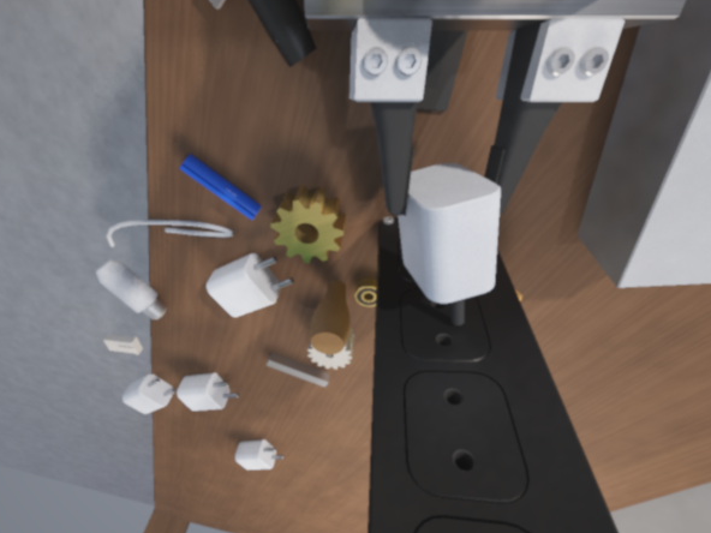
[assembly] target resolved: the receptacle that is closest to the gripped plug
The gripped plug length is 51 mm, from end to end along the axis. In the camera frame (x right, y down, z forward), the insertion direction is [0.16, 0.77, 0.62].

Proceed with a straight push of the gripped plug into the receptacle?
No. Swing the gripped plug's tail end 5° to the right and 3° toward the viewer, pivoting on its tip. Turn it 18° clockwise, as seen from its tail end. Shift the gripped plug 1 mm to the left and 7 mm toward the viewer. Then push it straight in.

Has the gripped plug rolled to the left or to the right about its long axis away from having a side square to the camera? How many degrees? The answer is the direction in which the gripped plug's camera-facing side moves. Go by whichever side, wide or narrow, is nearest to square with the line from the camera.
Right, 24°

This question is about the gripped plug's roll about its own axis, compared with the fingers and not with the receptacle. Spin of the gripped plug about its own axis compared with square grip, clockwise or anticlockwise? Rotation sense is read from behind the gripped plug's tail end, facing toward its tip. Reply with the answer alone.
Anticlockwise
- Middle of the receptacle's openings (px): [441, 320]
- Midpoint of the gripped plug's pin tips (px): [446, 306]
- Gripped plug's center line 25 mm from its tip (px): [444, 253]
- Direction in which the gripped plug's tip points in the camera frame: [0.22, 0.80, 0.55]
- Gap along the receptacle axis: 1 mm
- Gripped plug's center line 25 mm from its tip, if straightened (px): [451, 255]
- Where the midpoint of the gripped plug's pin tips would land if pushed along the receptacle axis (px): [446, 308]
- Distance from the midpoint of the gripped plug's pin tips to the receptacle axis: 7 mm
